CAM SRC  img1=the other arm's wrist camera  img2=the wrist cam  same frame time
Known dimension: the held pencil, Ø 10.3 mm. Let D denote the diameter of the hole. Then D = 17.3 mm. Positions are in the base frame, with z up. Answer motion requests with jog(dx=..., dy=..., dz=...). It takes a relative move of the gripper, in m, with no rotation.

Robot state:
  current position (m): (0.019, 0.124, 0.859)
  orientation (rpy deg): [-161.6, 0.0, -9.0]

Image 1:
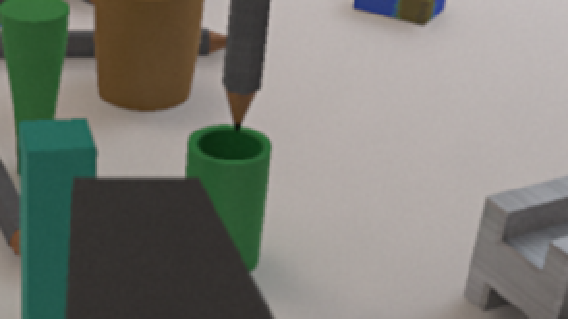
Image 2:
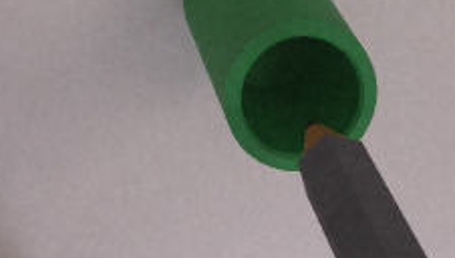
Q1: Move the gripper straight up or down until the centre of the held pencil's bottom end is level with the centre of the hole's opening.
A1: jog(dx=0.000, dy=0.000, dz=-0.003)
